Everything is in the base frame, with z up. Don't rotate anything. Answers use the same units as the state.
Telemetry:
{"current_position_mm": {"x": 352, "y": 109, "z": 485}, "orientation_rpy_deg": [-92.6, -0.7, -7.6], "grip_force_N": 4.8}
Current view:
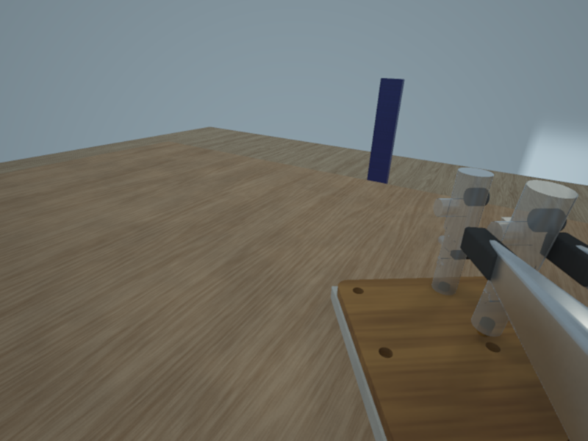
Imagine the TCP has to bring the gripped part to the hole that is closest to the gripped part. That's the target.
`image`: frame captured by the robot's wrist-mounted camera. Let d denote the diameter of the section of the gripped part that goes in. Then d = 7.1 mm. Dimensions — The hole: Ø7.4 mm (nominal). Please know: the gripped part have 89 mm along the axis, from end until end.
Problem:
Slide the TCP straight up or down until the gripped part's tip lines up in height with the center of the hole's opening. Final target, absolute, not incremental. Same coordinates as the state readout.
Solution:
{"x": 352, "y": 109, "z": 482}

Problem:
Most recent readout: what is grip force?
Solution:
4.8 N
